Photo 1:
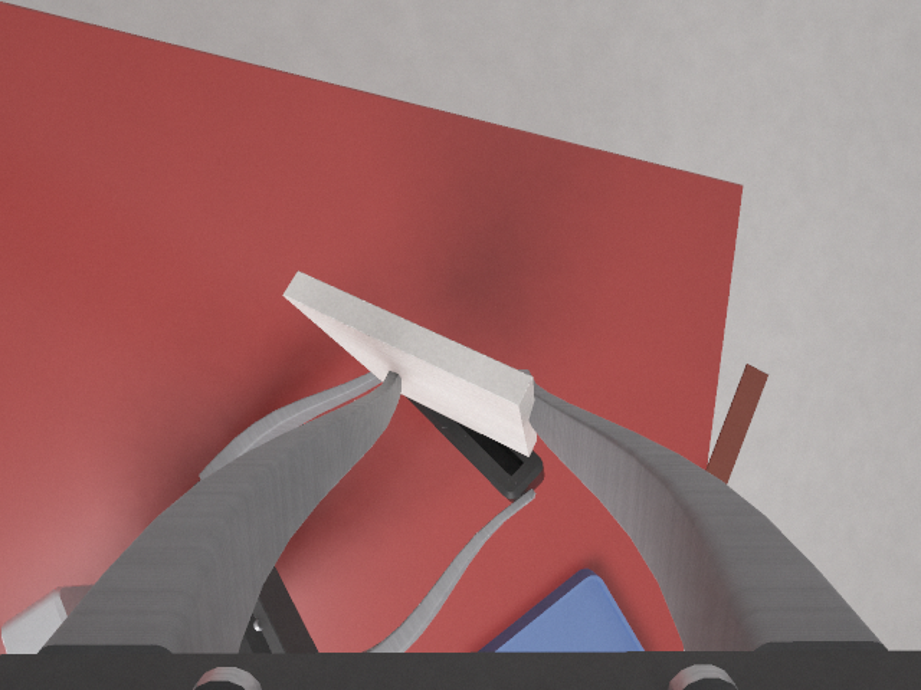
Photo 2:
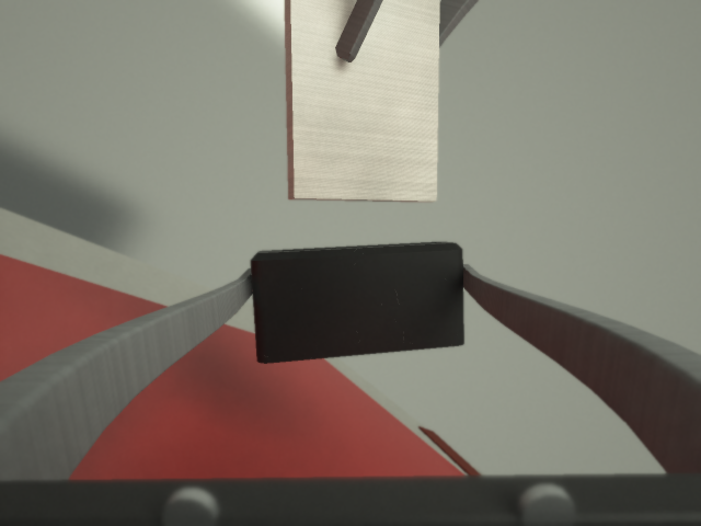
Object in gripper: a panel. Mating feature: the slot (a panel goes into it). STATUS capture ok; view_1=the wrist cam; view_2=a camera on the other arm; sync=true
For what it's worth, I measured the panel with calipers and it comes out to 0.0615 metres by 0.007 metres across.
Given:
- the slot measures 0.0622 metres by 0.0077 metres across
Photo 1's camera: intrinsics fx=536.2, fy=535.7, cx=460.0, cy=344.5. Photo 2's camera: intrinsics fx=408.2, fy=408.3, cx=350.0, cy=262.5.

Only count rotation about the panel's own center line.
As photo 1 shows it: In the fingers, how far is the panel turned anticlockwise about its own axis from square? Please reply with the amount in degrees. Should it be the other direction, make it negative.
-28
